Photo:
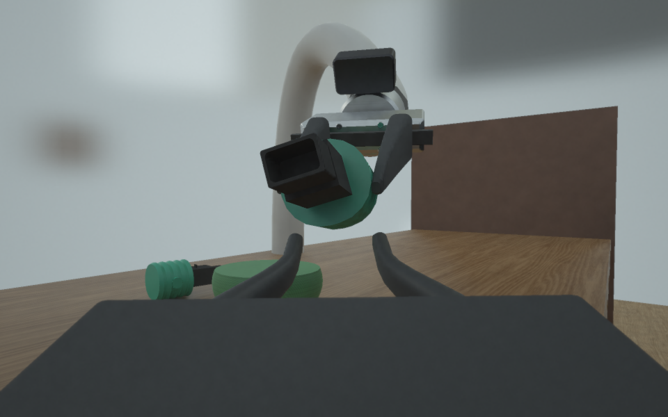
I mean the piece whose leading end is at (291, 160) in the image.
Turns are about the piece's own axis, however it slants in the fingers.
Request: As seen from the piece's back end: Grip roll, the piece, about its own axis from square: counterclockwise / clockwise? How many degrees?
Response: 17° clockwise
